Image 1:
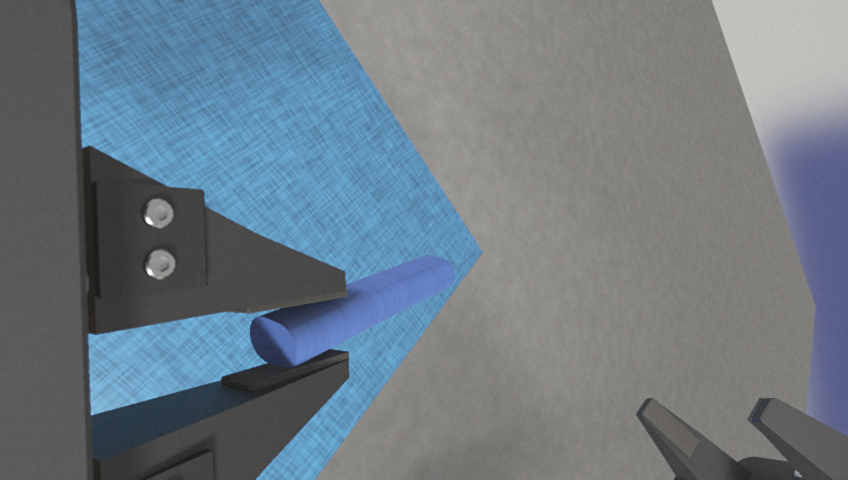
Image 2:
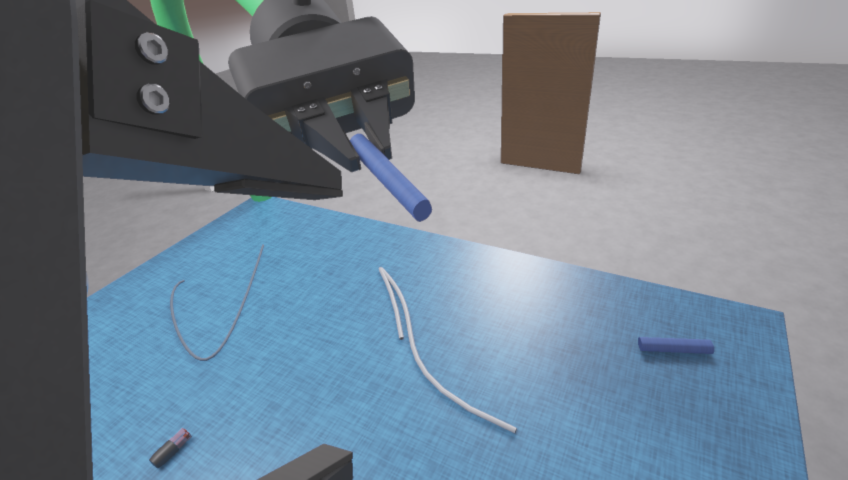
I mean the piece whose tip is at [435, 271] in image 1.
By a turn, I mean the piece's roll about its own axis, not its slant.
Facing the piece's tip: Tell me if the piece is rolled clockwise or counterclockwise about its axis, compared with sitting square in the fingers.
counterclockwise
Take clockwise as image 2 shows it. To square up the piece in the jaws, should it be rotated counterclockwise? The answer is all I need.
no
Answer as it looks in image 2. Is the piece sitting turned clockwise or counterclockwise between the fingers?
counterclockwise
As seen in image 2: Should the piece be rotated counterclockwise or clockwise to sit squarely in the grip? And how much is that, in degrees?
clockwise, 13°
